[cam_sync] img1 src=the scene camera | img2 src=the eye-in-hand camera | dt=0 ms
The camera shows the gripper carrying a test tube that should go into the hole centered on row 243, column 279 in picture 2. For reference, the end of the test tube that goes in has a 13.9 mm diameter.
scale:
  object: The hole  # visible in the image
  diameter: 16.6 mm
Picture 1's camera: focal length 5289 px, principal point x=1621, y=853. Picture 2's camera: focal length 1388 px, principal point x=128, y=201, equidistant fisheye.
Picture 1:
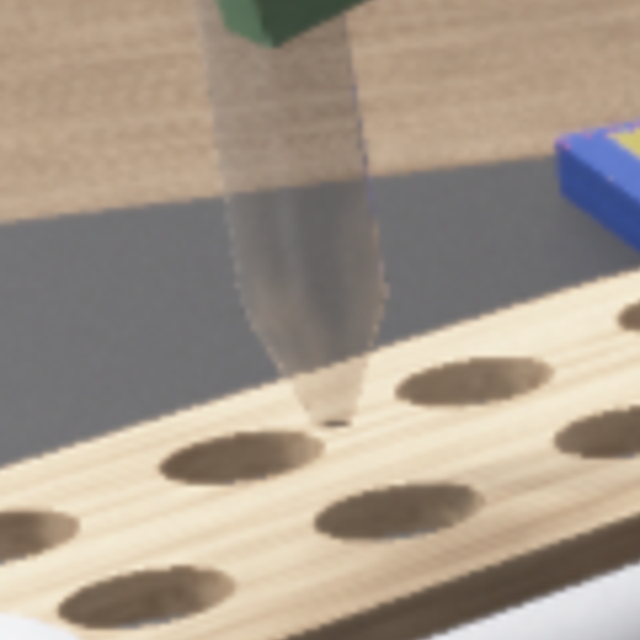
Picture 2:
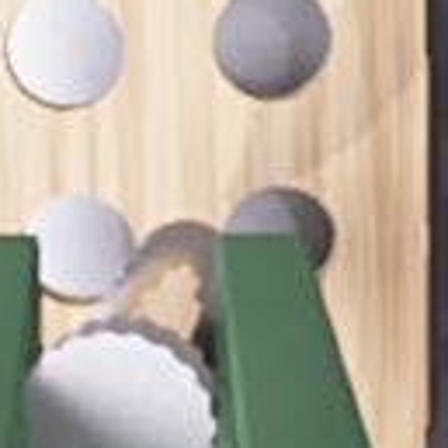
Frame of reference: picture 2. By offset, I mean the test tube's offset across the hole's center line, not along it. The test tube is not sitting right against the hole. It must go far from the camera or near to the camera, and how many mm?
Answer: Far from the camera, by 1.1 mm.
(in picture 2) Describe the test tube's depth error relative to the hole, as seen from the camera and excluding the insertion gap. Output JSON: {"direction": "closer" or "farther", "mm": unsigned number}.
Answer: {"direction": "closer", "mm": 1.1}
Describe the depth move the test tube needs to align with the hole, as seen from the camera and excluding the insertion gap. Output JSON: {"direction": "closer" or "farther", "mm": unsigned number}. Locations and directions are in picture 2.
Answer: {"direction": "farther", "mm": 1.1}
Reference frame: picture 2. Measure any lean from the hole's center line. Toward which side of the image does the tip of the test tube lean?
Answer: Right
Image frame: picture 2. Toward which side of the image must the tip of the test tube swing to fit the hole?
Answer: Left
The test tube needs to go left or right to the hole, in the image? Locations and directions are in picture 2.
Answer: Right
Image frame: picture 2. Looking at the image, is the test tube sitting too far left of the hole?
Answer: Yes
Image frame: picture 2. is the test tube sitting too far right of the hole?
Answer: no
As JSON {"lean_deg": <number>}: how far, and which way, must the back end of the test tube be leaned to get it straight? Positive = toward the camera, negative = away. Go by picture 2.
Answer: {"lean_deg": -4}
